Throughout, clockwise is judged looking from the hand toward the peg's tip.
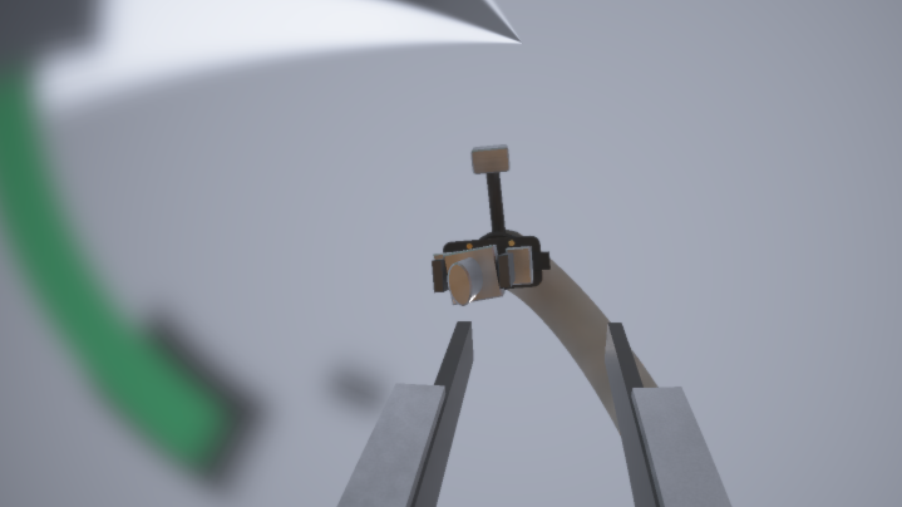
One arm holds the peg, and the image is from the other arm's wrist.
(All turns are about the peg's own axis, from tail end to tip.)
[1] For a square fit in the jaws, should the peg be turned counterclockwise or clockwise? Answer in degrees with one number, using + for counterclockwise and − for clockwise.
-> 6
